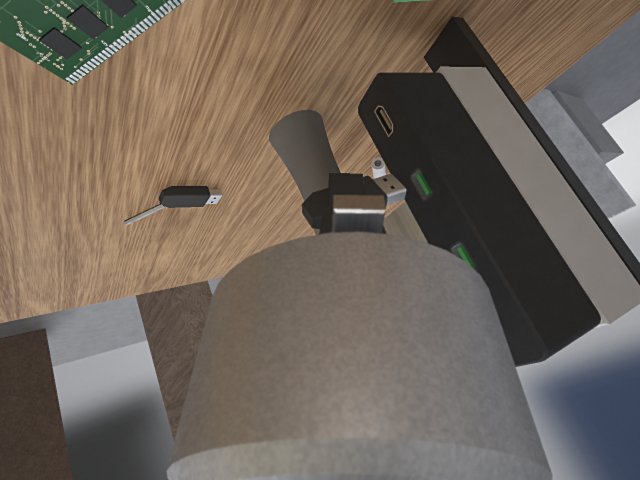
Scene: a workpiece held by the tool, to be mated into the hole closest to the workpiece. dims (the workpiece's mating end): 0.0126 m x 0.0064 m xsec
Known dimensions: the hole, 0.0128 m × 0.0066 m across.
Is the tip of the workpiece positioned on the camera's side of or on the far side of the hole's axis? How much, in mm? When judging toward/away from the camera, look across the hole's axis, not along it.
3.6 mm to the far side
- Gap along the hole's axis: 10.3 mm
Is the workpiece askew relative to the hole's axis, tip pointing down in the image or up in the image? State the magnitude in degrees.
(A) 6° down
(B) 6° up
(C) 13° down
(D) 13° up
B
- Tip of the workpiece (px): x=397, y=186
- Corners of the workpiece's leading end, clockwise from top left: x=390, y=172, x=407, y=189, x=404, y=200, x=388, y=183
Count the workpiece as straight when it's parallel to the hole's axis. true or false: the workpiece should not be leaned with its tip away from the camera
false
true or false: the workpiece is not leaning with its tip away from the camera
true
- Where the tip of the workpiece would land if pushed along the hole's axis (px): x=414, y=183
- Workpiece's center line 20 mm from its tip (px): x=356, y=199
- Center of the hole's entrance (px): x=421, y=184
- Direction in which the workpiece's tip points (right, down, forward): [0.90, -0.32, 0.30]
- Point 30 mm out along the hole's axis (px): x=366, y=195
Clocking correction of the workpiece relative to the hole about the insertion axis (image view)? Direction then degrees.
CW 22 deg
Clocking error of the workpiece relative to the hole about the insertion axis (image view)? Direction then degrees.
CCW 22 deg
